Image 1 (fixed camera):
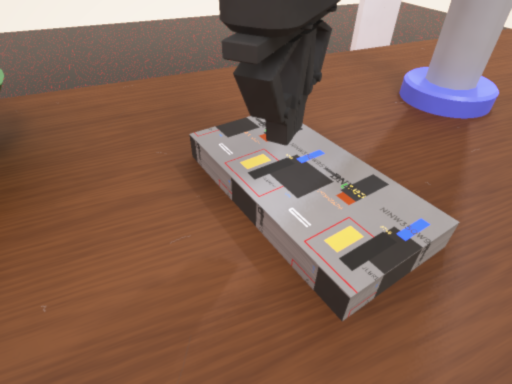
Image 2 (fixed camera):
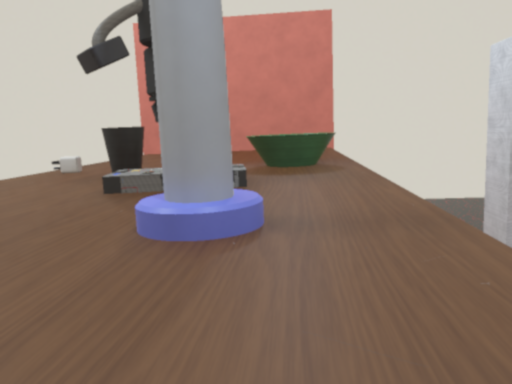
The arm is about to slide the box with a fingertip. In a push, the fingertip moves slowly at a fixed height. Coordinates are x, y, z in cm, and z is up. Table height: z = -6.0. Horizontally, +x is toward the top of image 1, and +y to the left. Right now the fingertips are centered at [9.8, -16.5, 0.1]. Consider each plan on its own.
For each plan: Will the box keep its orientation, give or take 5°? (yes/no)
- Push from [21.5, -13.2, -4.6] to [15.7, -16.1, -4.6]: yes
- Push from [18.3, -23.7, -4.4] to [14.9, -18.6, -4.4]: no
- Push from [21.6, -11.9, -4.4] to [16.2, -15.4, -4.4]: yes
